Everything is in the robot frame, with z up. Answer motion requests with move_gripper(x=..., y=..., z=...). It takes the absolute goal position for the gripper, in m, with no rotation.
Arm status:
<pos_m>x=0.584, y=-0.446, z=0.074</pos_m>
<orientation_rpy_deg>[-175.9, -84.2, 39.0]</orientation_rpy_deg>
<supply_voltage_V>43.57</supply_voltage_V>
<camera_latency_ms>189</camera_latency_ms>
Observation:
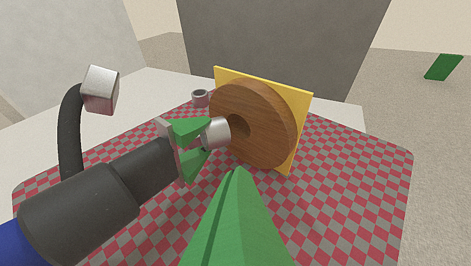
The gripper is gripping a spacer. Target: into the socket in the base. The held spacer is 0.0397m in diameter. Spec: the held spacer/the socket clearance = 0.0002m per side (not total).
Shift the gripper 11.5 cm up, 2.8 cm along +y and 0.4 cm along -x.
move_gripper(x=0.580, y=-0.418, z=0.189)

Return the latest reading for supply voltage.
43.57 V
